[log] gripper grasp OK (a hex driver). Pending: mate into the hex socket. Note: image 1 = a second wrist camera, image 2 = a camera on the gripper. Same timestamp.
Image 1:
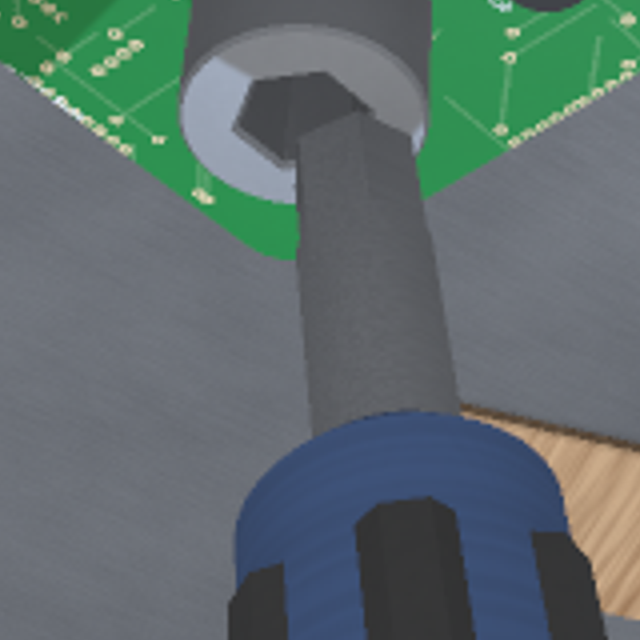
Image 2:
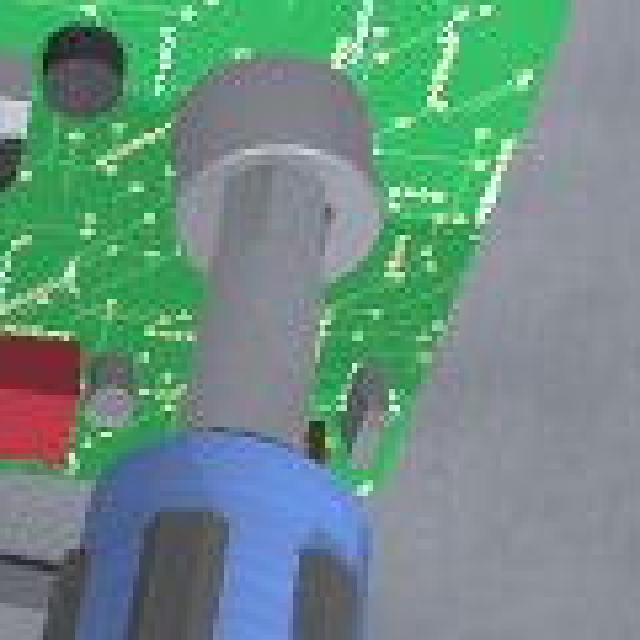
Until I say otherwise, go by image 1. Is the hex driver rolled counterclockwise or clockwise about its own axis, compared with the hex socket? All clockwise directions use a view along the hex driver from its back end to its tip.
Counterclockwise

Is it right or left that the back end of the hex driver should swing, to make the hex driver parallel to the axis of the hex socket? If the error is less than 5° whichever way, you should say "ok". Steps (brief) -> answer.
Tip at (352, 156)
30 mm back along its center line: (394, 479)
If it were straight, that would be at (333, 513)
The difference has a component of 57.8 px right
At about 16.32 px/mm, that's 57.8 / 16.32 = 3.5 mm
Its back end leans asin(3.5 / 30) = 7° that way, so its tip points left
Final answer: Left

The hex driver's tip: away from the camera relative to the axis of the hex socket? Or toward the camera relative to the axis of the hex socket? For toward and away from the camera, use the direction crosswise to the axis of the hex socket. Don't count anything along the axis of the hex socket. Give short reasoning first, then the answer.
Image 1: tip at (352, 156), hex socket at (303, 121)
Image 2: tip at (277, 197), hex socket at (278, 225)
Let g be the gap along the axis, d the offset away from image 1's camera, and s the offset to the right in image 1
s ≈ 3.7 mm
In image 1 it looks 2.3 mm out along the axis: 0.71 g + 0.7 d - 0.01 s = 2.3
In image 2 it looks -2.4 mm out along the axis: 0.72 g - 0.35 d - 0.6 s = -2.4
Solving: g = 0.9 mm, d = 2.4 mm
Final answer: Away

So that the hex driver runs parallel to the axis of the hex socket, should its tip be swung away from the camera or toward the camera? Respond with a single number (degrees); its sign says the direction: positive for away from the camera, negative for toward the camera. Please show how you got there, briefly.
Tip at (352, 156)
30 mm back along its center line: (394, 479)
If it were straight, that would be at (333, 513)
The difference has a component of 31.4 px toward the camera
At about 9.91 px/mm, that's 31.4 / 9.91 = 3.2 mm
Its back end leans asin(3.2 / 30) = 6° that way, so its tip points away from the camera
Final answer: -6
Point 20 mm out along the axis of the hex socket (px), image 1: (285, 342)
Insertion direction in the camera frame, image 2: [0.00, -0.60, 0.80]
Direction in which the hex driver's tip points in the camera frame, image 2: [0.16, -0.57, 0.81]
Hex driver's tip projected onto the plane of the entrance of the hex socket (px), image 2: (277, 189)
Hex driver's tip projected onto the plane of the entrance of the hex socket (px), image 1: (352, 147)

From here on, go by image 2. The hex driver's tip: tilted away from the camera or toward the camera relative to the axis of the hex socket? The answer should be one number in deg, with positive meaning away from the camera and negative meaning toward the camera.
3
